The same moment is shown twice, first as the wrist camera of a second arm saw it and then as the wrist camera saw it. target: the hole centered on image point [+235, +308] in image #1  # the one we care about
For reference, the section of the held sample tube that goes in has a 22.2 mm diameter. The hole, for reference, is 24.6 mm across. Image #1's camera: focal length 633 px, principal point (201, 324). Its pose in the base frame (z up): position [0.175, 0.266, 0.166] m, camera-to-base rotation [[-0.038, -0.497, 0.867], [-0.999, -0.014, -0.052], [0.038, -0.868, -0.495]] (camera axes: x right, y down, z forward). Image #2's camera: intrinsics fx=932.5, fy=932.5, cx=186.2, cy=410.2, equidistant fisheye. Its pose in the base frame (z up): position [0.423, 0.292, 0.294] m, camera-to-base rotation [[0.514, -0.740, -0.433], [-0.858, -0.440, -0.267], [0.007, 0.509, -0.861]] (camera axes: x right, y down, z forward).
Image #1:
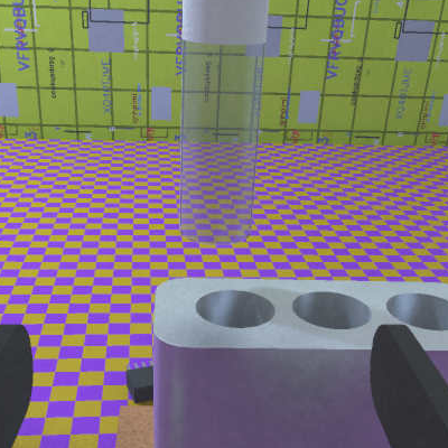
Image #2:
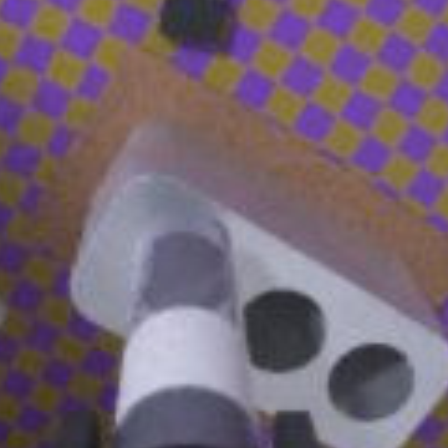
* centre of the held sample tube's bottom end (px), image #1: (215, 232)
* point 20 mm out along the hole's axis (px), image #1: (239, 247)
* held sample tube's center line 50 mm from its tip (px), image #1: (223, 58)
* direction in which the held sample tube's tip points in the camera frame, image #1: [-0.03, 0.87, 0.50]
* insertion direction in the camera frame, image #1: [-0.04, 0.87, 0.50]
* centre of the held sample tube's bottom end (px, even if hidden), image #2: (186, 253)
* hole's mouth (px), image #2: (182, 277)
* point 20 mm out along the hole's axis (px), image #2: (182, 309)
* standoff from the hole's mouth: 19.6 mm
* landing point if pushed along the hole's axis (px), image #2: (185, 225)
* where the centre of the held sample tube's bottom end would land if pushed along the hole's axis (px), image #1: (212, 289)
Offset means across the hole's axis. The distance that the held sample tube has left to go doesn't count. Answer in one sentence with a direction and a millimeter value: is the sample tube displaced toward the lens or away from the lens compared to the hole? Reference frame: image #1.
It is displaced 11.7 mm away from the lens.
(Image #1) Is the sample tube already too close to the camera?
No
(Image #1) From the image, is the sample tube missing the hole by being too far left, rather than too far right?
Yes
